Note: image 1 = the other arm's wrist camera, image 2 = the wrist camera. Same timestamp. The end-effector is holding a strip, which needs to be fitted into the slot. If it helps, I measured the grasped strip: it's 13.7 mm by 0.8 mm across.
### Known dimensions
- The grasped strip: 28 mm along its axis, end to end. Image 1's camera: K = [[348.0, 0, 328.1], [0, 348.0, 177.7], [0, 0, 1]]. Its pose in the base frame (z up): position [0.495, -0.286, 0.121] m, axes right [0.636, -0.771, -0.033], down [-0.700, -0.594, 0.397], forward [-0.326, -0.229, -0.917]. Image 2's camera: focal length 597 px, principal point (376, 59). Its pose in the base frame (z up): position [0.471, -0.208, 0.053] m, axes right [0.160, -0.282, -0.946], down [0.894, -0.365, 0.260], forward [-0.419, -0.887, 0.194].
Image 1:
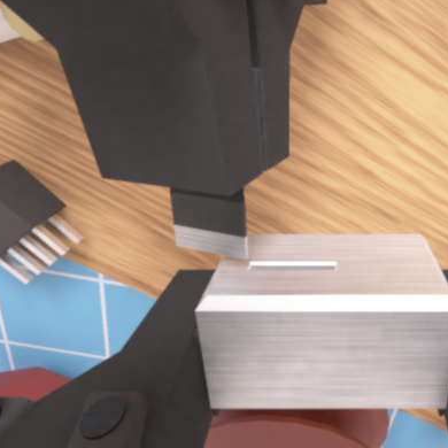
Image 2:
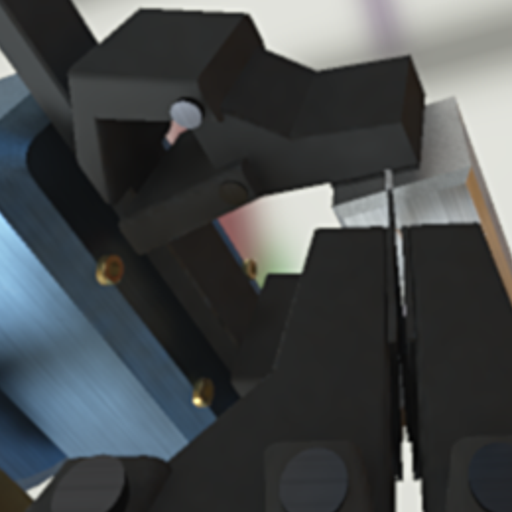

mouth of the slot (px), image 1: (292, 265)
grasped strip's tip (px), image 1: (211, 251)
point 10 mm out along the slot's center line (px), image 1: (290, 213)
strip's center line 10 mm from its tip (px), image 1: (206, 196)
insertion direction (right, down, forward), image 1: [0.00, 0.94, 0.34]
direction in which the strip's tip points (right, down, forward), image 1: [-0.02, 0.95, 0.31]
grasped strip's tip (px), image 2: (390, 209)
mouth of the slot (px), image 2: (419, 263)
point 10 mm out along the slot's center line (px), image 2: (424, 316)
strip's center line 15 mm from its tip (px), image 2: (397, 294)
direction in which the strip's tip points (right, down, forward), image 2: [-0.04, -0.45, 0.89]
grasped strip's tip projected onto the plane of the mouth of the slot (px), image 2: (389, 196)
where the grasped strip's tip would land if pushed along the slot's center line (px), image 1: (213, 265)
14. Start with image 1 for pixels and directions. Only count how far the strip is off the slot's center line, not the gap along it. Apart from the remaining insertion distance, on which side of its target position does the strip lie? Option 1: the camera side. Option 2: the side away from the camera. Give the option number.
2
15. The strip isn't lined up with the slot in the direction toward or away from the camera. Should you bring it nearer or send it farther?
Nearer
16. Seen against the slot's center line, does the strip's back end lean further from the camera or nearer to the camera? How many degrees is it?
further, 2°
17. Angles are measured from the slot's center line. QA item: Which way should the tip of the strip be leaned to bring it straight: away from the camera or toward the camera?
The tip should be leaned 2° away from the camera.
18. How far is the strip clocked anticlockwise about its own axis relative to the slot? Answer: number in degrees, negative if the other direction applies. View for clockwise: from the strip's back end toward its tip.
-18
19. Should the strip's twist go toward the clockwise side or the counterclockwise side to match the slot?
counterclockwise
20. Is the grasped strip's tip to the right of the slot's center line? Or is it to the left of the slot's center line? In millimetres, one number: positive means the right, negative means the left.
-13.3
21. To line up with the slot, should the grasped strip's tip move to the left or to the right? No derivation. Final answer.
right
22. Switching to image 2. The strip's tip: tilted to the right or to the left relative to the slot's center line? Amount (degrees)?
left, 2°
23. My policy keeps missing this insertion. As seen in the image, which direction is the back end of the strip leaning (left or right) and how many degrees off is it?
Right, 2 degrees
